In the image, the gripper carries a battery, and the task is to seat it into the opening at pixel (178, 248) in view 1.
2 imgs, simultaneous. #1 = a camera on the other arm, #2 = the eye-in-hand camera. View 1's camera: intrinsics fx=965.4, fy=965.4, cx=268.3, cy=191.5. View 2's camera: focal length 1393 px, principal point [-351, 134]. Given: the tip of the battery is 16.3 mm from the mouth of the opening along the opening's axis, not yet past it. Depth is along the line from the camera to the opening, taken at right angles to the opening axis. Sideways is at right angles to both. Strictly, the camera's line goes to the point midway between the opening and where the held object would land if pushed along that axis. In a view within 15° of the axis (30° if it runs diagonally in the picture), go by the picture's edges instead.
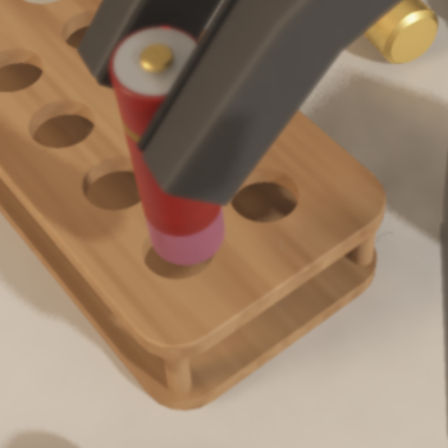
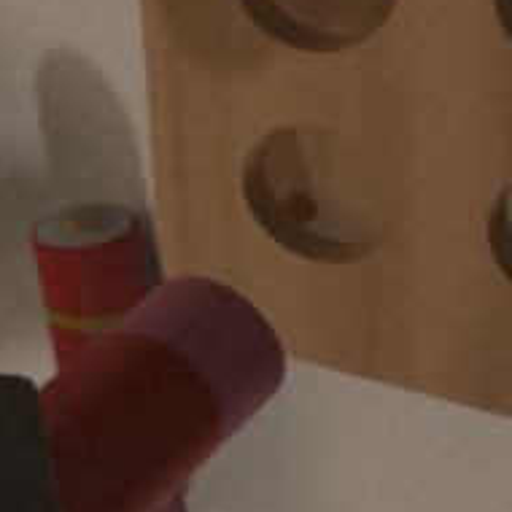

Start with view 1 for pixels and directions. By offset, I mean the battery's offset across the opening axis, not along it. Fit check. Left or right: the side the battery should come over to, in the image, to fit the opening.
Left
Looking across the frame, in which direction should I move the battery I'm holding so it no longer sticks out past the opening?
To the left.
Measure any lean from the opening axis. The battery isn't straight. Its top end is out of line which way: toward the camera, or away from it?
toward
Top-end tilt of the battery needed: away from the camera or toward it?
The top end needs tilting 6° away from the camera.
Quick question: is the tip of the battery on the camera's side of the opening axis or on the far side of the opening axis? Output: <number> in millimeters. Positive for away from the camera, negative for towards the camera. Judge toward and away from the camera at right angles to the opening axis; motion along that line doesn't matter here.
-8
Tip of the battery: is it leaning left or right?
Right.
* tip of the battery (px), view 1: [187, 233]
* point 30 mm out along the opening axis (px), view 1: [167, 154]
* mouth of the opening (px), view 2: [316, 195]
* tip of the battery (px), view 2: [217, 337]
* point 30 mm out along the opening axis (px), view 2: [164, 338]
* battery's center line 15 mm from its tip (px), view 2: [125, 421]
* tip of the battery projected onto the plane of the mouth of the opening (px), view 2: [294, 262]
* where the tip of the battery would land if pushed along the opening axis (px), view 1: [192, 280]
